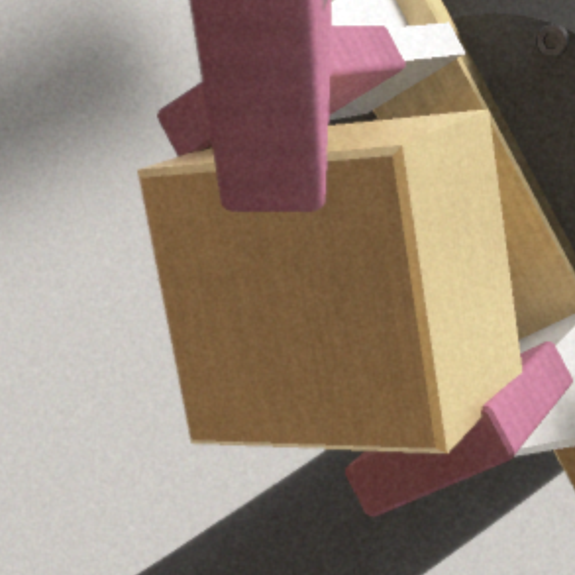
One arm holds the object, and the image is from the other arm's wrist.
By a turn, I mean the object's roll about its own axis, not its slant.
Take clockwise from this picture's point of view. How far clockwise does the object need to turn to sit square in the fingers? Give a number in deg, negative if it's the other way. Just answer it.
-23

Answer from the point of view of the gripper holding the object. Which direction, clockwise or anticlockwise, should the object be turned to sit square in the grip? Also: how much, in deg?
clockwise, 23°

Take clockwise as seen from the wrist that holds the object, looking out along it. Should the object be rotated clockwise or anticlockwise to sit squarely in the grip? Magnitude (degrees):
clockwise, 23°
